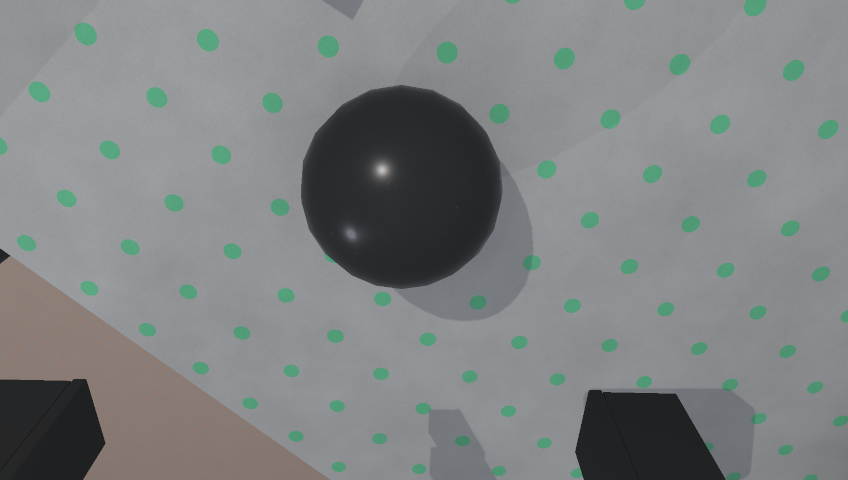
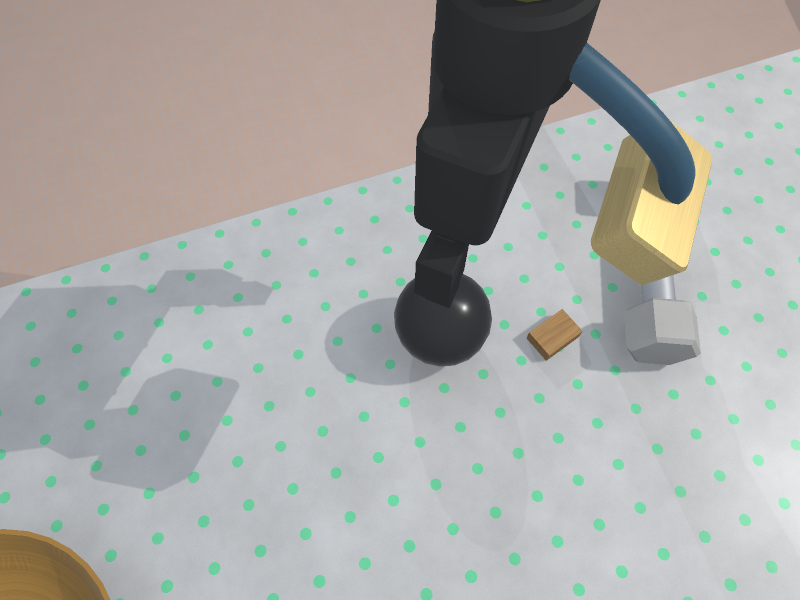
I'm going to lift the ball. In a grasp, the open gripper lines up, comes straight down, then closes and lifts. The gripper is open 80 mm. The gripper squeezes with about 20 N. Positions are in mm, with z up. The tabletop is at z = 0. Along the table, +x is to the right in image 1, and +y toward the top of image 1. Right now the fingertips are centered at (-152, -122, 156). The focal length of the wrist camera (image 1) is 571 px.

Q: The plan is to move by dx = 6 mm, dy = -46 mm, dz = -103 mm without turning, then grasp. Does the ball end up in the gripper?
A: No

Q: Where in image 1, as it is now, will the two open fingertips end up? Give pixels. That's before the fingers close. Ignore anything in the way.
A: (288, 298) and (508, 304)

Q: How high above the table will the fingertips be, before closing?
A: 53 mm

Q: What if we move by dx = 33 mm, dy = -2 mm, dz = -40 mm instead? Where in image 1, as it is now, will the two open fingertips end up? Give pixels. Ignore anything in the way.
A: (331, 287) and (676, 296)
